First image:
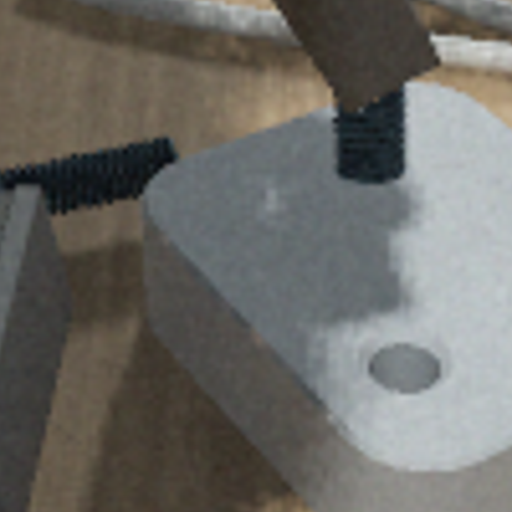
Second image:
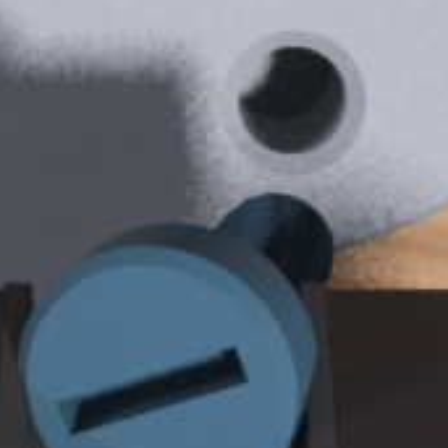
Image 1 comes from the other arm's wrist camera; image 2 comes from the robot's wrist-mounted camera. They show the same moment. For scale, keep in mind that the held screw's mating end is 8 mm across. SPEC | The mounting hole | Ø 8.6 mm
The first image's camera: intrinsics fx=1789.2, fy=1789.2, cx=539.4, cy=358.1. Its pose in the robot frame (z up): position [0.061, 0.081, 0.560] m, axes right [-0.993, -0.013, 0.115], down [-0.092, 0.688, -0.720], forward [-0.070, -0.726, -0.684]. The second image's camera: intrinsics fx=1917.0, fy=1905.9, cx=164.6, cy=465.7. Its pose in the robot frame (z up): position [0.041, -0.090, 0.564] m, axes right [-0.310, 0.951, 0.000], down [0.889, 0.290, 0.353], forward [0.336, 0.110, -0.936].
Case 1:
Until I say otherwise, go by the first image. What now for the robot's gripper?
Tilt the held screw's rear end 5° to the right and 15° toward the viewer, pivoting on its tip. Shift the held screw 0.5 cm to the right and 0.1 cm toward the viewer. Then guide it straight in.
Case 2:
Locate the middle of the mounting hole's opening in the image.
(405, 359)
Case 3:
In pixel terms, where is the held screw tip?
(371, 171)
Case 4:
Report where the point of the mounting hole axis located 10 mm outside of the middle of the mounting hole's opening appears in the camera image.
(411, 296)
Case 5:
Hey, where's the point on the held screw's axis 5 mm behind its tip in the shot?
(370, 127)
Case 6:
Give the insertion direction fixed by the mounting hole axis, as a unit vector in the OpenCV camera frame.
[-0.11, 0.72, 0.68]
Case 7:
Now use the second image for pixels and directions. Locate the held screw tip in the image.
(277, 249)
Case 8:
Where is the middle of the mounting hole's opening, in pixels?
(293, 103)
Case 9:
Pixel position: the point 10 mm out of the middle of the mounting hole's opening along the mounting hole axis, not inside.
(302, 127)
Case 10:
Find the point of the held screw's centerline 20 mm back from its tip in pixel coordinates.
(201, 334)
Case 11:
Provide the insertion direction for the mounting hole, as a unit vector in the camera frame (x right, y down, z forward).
[0.00, -0.35, 0.94]
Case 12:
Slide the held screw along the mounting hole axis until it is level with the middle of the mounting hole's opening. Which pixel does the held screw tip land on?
(259, 166)
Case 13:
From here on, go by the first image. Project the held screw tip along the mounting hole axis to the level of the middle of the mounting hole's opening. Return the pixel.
(359, 350)
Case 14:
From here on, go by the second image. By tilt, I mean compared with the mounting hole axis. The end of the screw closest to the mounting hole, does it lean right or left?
It leans right.
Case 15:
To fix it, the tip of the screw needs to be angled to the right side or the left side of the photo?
It needs to be angled to the left side.
